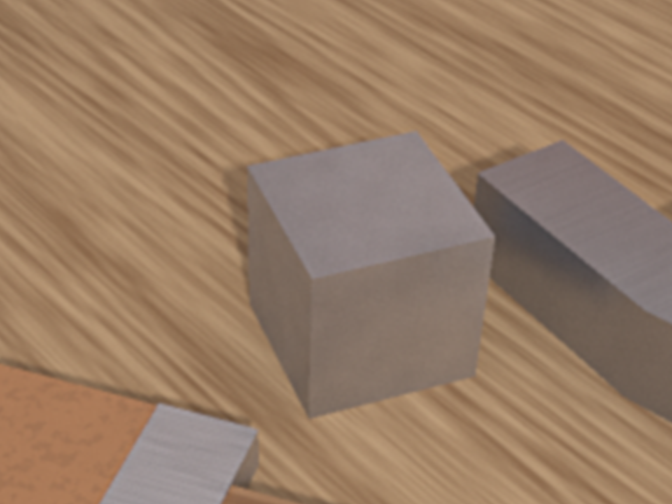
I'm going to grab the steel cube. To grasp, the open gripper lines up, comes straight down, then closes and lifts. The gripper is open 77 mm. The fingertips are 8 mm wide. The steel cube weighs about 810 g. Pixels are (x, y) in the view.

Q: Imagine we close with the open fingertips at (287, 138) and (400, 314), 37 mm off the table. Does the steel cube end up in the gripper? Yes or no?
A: Yes
